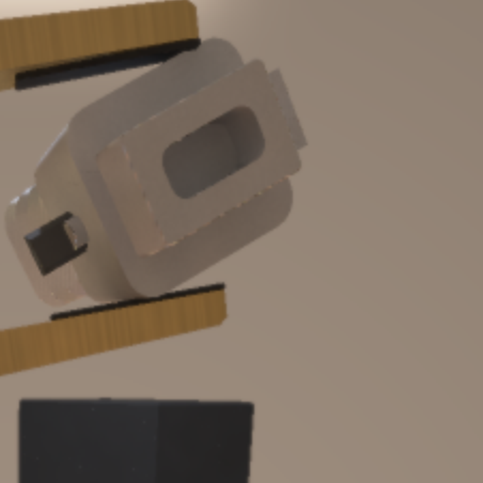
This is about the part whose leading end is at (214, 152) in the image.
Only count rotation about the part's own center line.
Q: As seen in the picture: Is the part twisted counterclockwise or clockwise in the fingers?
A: Counterclockwise

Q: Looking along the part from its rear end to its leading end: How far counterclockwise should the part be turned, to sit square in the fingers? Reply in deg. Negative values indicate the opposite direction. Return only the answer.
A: 18.2

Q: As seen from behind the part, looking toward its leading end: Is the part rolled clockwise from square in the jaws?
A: Yes

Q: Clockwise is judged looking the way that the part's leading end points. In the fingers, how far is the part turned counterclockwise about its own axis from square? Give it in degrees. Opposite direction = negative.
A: -18.2
